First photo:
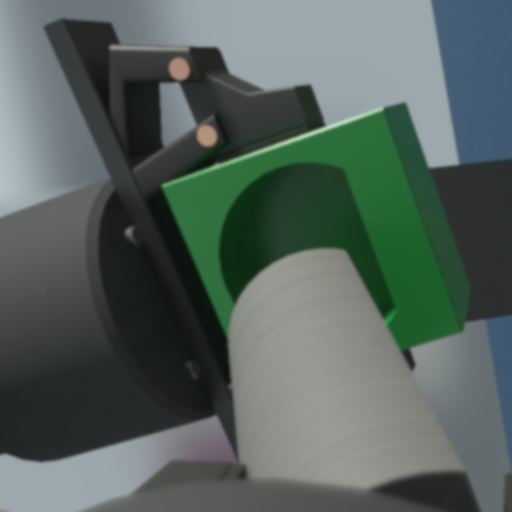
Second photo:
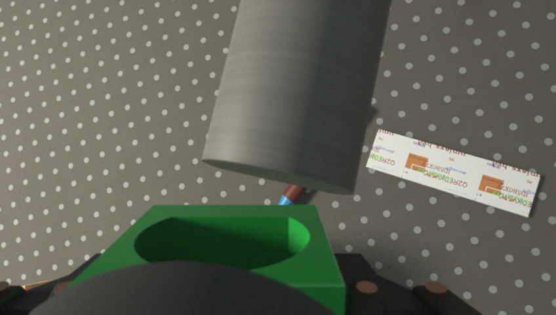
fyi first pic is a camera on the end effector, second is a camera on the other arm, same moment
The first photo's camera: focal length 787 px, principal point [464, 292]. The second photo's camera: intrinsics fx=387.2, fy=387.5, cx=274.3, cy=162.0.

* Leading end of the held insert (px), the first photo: [323, 335]
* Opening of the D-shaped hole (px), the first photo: [314, 260]
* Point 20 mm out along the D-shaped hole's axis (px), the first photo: [290, 282]
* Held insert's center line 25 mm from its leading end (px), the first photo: [343, 391]
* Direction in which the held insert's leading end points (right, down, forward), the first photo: [-0.30, -0.36, 0.88]
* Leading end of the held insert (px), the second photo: [277, 178]
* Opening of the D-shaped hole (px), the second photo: [224, 234]
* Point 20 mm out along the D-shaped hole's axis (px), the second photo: [222, 155]
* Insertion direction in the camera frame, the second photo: [0.00, 0.98, 0.18]
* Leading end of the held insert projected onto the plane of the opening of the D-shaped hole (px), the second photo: [277, 233]
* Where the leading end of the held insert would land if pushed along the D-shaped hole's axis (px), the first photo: [337, 314]

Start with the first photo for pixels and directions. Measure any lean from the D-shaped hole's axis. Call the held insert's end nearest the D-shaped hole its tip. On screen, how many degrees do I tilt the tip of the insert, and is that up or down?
6°, down

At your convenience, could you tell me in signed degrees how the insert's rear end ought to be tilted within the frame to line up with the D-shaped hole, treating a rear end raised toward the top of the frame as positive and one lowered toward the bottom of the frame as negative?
+6°

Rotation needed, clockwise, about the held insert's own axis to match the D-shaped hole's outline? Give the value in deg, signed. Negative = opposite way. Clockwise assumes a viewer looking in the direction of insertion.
0

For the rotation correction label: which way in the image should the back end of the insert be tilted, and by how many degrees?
Left, 20°

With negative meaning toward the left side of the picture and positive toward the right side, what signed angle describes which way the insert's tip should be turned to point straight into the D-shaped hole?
+20°

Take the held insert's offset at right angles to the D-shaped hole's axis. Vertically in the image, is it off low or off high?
Low

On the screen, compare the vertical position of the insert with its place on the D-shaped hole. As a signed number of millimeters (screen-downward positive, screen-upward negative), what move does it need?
-12.5 mm

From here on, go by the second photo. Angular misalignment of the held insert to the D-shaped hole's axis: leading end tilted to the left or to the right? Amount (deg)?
14° left
